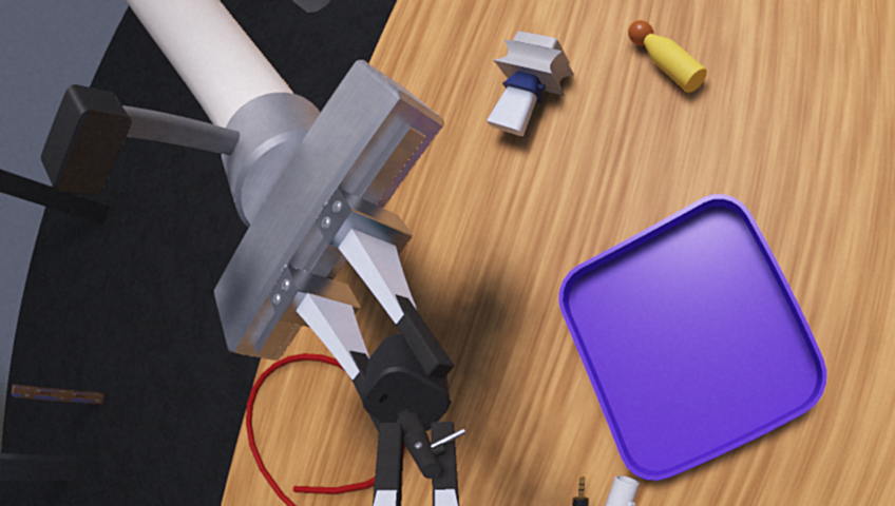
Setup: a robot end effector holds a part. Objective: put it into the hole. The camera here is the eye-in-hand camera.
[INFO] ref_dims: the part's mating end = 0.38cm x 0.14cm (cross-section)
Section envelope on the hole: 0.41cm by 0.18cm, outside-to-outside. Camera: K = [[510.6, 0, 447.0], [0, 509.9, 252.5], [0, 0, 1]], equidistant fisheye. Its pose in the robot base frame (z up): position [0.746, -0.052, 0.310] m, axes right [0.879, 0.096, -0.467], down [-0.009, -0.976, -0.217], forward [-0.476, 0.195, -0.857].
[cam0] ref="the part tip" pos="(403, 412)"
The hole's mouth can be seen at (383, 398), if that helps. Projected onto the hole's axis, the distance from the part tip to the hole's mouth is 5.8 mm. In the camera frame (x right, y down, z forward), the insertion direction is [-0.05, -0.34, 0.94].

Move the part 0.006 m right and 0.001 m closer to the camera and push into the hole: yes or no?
No. That move goes the wrong way. Tilt the part's rear end 10.3° left and 15.7° farther from the camera, pivoting on its tip. Twist it 32.5° counterclockwise, as seen from its rear end. Move the part 0.006 m left and 0.001 m closer to the camera. Then guide it straight in.

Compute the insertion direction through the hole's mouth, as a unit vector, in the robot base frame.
[-0.49, 0.51, -0.71]

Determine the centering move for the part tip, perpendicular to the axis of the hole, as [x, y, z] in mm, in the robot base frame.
[-5.2, 0.4, 3.8]

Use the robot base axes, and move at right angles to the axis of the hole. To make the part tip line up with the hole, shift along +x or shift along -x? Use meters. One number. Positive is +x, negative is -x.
-0.005

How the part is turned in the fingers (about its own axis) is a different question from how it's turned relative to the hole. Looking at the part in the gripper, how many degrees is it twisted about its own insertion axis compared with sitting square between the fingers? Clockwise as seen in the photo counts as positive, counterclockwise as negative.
-22.0°

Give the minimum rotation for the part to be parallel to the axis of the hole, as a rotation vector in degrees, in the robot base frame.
[10, -8, -13]

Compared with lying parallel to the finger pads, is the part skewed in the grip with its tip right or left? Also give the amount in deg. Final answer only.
13.1° left
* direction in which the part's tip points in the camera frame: [-0.25, -0.09, 0.96]
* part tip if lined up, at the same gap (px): (382, 409)
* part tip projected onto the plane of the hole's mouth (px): (403, 401)
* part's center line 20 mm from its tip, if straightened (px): (402, 456)
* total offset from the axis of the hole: 0.006 m
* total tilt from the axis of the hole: 18.7°
